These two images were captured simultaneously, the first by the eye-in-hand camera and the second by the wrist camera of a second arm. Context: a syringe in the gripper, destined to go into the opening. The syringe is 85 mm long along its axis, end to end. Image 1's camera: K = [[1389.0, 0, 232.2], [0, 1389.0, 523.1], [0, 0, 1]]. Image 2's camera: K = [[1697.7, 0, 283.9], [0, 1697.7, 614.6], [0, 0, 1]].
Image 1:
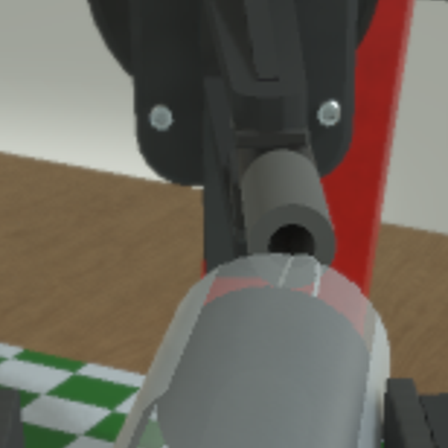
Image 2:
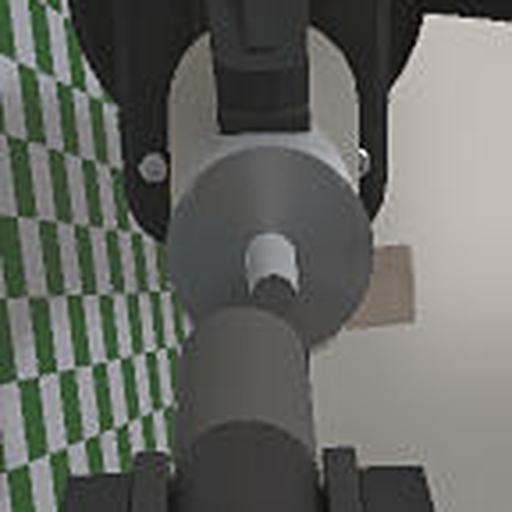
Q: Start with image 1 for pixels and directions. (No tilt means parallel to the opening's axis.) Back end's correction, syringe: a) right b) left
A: a

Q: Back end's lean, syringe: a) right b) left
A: b

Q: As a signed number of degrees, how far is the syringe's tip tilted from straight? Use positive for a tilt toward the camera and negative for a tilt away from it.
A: -2°

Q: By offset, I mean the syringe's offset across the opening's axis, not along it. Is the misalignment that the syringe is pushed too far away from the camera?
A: No

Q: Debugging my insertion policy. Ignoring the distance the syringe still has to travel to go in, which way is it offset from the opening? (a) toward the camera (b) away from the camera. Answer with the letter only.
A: a

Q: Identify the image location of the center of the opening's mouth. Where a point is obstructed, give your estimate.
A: x=291, y=247

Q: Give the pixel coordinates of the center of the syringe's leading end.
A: x=302, y=271

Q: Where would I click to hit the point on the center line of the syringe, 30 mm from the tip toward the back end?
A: x=270, y=387

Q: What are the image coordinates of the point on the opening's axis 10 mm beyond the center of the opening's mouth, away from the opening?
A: x=297, y=277

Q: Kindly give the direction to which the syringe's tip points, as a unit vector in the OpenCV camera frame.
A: [0.15, -0.52, 0.84]

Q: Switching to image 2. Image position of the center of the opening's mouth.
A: x=242, y=368

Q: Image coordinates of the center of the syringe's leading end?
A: x=273, y=297

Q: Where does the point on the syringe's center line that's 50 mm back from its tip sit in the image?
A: x=267, y=218

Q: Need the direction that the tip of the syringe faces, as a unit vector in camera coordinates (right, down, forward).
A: [0.02, 0.36, -0.93]

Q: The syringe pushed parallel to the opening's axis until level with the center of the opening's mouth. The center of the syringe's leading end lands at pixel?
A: x=278, y=366

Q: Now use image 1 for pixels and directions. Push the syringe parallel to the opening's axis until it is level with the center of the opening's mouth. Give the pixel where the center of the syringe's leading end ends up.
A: x=293, y=223

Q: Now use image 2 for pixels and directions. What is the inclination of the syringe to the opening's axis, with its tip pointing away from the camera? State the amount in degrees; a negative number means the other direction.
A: -10
